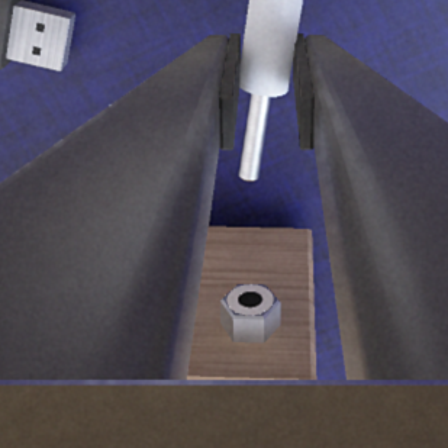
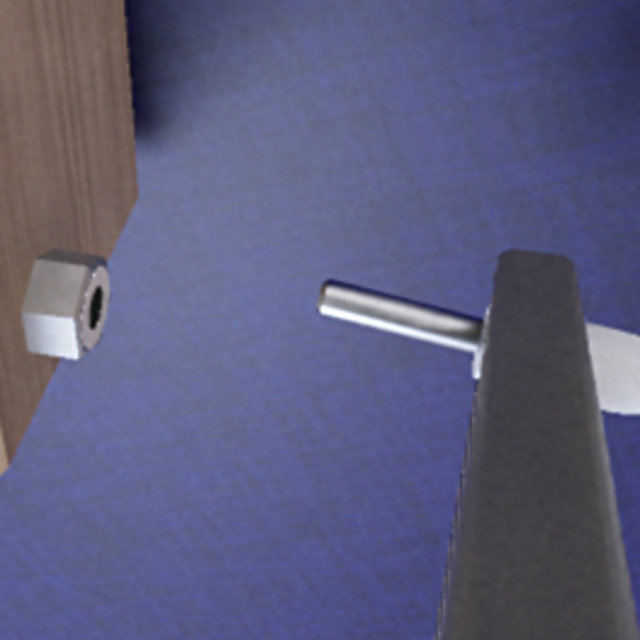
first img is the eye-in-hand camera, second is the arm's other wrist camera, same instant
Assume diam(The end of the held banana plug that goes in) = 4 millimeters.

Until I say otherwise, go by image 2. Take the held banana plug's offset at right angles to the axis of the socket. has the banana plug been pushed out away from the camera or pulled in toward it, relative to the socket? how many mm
pushed out away from the camera, 4.1 mm

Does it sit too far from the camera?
Yes.

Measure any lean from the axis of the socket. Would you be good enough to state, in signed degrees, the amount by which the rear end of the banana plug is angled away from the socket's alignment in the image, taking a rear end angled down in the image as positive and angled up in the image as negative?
+6°

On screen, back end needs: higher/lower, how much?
Higher, 6°

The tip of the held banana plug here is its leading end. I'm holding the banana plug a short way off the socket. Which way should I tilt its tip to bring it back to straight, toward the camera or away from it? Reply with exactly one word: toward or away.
away

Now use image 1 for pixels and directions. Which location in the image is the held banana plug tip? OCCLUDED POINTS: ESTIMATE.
(248,177)

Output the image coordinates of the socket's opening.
(250,299)

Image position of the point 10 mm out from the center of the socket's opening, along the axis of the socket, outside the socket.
(249,251)

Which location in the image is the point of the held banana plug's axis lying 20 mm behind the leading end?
(264,75)

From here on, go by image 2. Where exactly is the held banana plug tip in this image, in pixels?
(319,295)

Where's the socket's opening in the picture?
(95,307)

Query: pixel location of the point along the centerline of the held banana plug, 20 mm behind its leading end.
(501,342)

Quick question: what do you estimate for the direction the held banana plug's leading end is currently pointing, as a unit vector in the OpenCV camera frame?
[-0.95, -0.25, -0.21]

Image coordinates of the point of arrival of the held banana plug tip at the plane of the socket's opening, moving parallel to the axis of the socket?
(114,263)

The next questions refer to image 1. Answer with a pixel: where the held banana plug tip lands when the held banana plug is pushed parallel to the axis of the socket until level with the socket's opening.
(249,277)
